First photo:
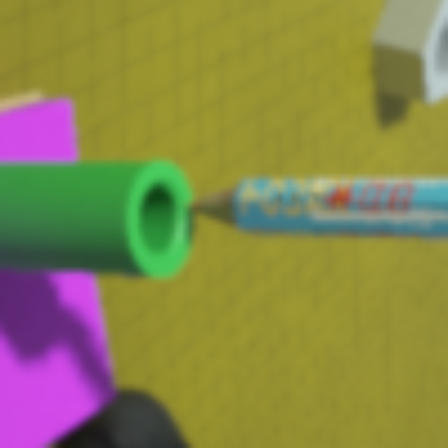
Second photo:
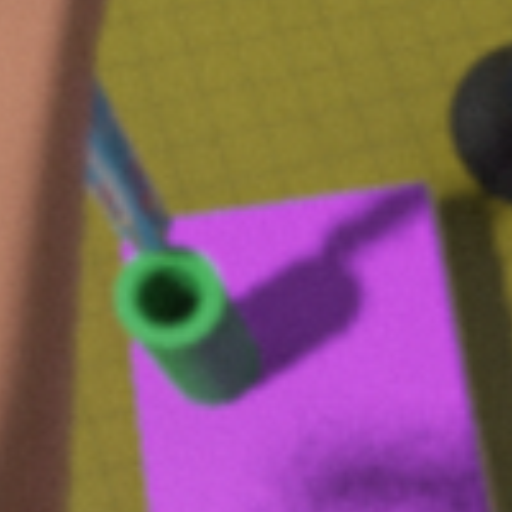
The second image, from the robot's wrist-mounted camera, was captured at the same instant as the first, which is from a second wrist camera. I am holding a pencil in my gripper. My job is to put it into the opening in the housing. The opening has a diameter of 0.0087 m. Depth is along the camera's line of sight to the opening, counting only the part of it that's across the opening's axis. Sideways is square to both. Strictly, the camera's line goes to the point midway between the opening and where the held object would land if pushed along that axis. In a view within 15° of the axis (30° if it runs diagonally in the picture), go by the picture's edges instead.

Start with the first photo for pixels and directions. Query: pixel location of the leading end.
[188, 206]

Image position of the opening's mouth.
[162, 219]

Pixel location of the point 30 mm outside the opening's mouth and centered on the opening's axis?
[361, 223]

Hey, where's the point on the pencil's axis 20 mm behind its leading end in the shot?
[313, 207]

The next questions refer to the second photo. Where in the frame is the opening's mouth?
[168, 294]

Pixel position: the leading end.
[161, 253]

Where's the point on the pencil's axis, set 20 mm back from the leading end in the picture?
[131, 202]

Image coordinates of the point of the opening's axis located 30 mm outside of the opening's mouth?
[120, 219]

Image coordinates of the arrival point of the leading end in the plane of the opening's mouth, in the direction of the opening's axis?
[161, 254]

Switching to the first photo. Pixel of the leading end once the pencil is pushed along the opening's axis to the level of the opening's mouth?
[187, 206]

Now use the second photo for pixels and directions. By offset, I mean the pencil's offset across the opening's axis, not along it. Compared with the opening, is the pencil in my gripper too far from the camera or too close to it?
It's too far from the camera.

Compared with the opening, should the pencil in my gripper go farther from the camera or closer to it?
It should go closer to the camera.

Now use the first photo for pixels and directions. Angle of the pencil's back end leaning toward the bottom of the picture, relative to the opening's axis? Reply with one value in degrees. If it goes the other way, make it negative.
0.0
